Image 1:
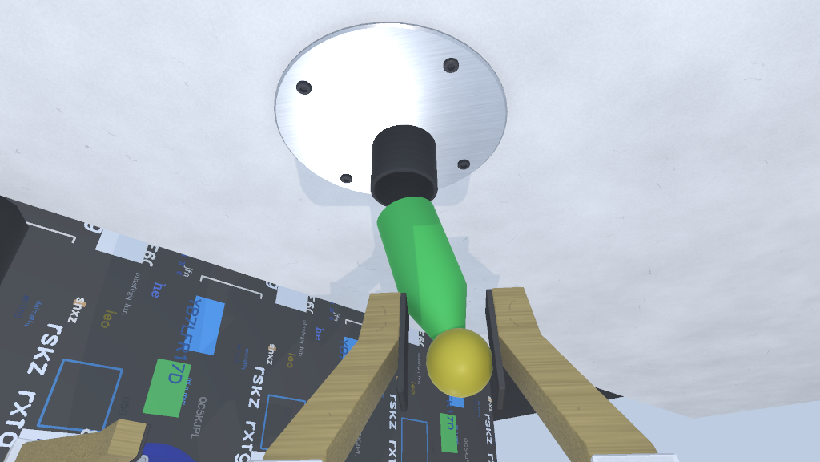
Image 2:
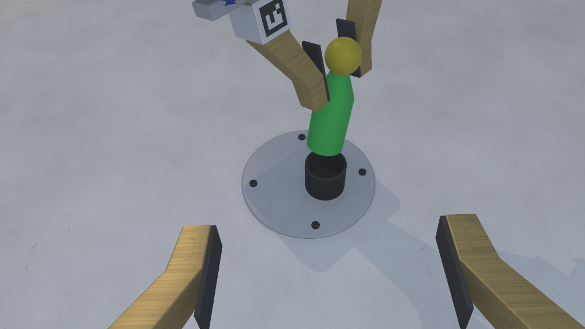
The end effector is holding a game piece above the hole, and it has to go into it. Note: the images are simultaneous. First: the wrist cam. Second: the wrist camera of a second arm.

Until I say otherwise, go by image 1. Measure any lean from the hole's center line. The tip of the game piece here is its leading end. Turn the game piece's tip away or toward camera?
toward
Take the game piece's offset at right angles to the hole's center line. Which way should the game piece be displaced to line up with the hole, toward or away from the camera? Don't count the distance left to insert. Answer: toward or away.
away
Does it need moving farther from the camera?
Yes.
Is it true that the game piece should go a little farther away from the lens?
Yes
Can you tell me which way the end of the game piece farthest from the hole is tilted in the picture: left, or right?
Right
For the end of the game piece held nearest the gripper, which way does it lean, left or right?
right
